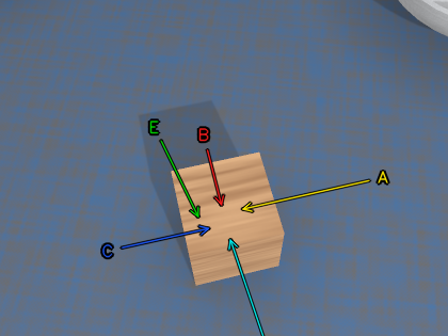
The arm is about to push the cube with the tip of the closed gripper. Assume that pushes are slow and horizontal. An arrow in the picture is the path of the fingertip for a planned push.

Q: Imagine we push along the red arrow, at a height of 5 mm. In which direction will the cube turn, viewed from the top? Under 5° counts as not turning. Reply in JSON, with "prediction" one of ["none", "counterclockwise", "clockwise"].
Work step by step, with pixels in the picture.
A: The push goes from (207, 149) to (221, 204).
In the picture, it goes mostly down.
The center of mass is at (226, 220). Projected to the push's height, it's at (227, 232).
The push's line passes through the center of mass.
Pushing down, through the center of mass, slides it with almost no turn.
Answer: {"prediction": "none"}
